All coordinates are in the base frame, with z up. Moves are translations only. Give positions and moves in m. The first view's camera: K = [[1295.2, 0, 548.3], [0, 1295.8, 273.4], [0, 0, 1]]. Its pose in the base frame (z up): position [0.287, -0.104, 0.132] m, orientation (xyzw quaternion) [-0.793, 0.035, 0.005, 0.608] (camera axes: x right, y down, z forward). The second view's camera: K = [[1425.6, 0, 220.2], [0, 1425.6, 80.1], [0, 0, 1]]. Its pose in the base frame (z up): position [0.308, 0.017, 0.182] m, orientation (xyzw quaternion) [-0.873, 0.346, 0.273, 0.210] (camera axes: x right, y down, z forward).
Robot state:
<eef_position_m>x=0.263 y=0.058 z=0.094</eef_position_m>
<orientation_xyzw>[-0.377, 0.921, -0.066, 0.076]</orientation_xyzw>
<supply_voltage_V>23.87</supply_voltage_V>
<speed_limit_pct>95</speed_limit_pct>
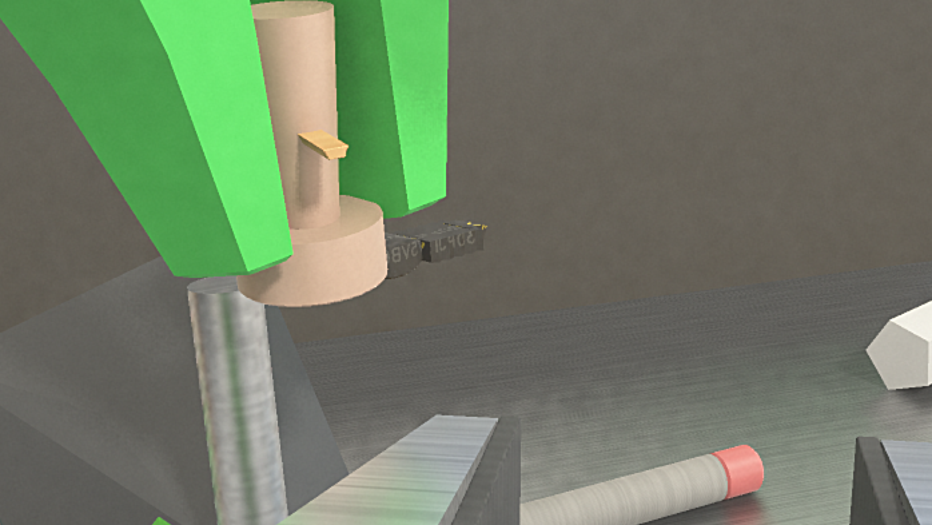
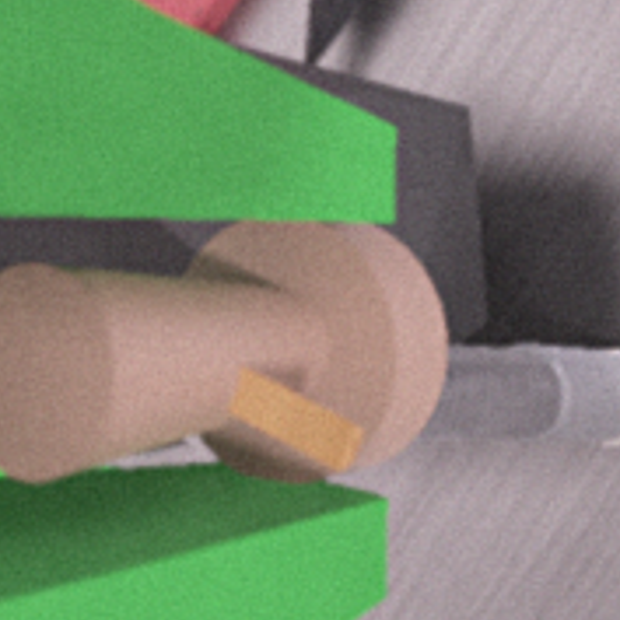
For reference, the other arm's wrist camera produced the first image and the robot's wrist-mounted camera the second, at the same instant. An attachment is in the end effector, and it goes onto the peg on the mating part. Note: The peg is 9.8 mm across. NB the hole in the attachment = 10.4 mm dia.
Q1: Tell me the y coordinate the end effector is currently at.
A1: 0.058
